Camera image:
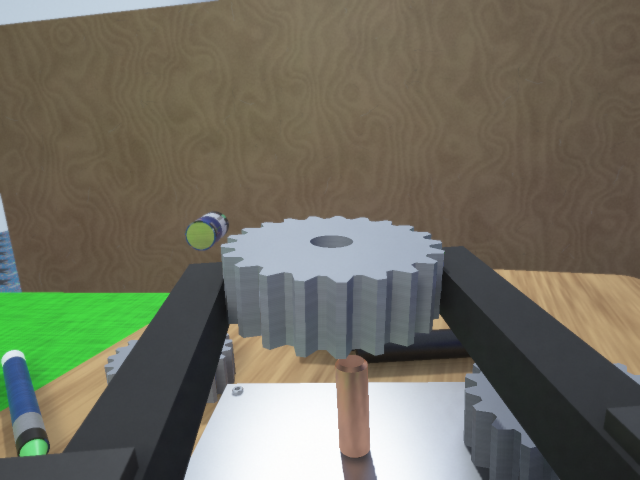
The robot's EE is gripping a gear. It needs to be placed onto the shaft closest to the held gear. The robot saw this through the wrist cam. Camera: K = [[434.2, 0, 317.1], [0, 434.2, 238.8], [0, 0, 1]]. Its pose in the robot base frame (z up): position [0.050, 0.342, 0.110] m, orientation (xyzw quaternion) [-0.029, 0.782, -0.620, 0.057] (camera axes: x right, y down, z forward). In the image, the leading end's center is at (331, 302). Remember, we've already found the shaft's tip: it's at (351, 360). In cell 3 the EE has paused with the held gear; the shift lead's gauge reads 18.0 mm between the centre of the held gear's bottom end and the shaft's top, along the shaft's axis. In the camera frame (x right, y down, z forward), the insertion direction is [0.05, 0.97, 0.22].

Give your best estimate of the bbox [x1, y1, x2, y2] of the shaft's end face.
[338, 354, 363, 367]
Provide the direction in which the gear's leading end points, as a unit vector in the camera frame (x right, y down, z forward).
[0.01, 0.96, 0.28]
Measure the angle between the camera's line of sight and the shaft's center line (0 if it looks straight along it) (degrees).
61
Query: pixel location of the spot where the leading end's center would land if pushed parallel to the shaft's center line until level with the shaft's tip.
(334, 362)
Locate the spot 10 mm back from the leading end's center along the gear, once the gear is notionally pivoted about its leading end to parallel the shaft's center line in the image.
(329, 266)
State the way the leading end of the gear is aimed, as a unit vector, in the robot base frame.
[0.06, -0.06, -1.00]
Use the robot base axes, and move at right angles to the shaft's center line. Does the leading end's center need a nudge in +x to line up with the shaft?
no
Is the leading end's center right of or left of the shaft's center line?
left
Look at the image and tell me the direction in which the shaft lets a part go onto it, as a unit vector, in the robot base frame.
[0.00, 0.00, -1.00]
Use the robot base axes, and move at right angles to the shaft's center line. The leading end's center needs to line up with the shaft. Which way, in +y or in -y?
-y
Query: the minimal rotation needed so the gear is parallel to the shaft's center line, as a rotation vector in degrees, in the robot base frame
[3, 3, 0]
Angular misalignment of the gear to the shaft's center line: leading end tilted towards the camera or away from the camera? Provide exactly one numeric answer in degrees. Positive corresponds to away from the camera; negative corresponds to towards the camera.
3
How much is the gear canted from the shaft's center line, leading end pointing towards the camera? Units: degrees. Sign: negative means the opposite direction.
-3
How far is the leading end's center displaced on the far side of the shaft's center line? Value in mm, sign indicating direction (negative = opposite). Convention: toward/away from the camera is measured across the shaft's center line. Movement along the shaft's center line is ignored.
-0.5
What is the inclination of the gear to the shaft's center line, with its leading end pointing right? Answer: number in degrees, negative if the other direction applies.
-3
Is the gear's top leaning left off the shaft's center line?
no
